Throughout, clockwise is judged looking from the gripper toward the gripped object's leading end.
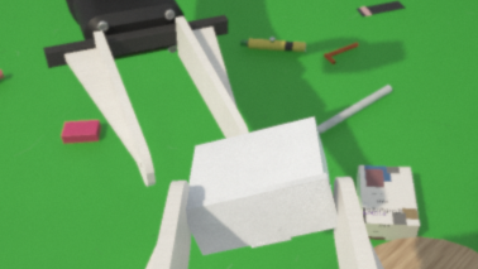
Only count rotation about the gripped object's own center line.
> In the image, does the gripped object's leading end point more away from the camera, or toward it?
Away
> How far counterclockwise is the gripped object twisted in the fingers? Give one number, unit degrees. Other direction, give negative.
+15
